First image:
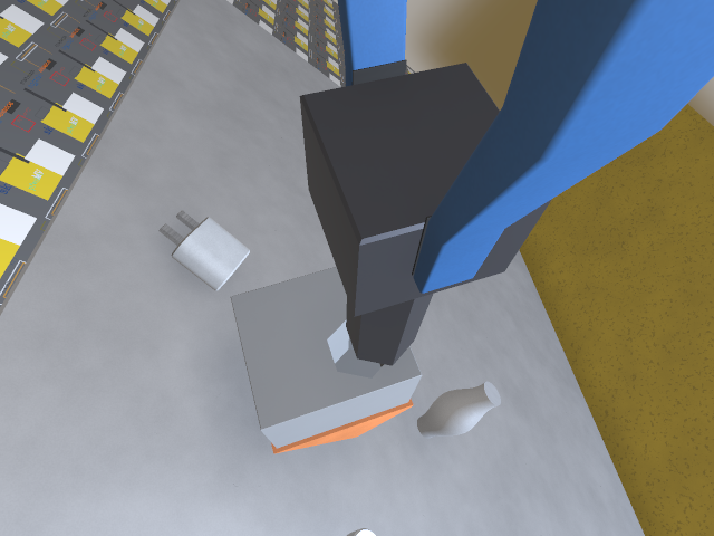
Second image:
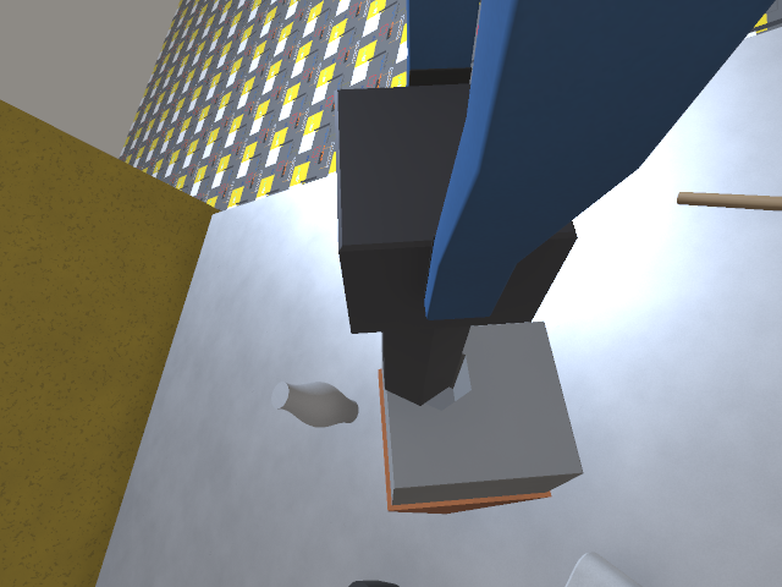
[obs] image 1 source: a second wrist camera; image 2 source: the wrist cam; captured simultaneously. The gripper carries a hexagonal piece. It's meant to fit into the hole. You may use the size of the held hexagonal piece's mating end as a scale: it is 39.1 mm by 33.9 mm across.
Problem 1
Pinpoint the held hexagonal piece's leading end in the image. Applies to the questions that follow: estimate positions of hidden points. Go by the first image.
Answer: [380, 333]

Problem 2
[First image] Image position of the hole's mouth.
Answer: [360, 346]

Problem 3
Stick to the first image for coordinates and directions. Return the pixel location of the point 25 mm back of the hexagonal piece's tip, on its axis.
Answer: [383, 315]

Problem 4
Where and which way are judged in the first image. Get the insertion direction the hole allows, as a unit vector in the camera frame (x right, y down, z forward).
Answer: [-0.02, 0.50, 0.87]

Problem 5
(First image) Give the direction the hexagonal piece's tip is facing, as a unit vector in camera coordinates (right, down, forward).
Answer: [-0.03, 0.49, 0.87]

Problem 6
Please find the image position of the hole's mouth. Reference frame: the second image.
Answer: [436, 374]

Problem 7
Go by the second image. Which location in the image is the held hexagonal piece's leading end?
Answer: [416, 368]

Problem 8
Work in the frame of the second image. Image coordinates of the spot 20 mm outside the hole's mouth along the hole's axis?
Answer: [440, 360]

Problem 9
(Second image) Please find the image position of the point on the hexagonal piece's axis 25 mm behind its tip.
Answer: [419, 349]

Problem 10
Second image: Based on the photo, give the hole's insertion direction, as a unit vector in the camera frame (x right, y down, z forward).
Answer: [-0.01, 0.49, 0.87]

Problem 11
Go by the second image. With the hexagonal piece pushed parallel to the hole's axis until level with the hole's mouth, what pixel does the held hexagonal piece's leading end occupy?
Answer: [415, 376]

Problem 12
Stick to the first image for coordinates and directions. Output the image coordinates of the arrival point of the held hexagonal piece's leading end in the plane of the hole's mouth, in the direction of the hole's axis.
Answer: [378, 340]

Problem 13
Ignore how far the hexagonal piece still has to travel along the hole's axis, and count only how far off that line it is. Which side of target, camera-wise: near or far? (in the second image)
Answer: Near.

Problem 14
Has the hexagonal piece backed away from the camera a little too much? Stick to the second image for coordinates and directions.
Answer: No

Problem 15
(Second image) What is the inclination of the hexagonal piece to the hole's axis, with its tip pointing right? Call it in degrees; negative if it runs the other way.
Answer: +1

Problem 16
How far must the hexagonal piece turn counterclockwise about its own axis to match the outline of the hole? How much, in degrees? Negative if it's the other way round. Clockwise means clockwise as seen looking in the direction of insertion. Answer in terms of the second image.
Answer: 0

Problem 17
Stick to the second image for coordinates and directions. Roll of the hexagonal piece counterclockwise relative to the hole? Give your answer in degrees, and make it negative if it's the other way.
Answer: 0
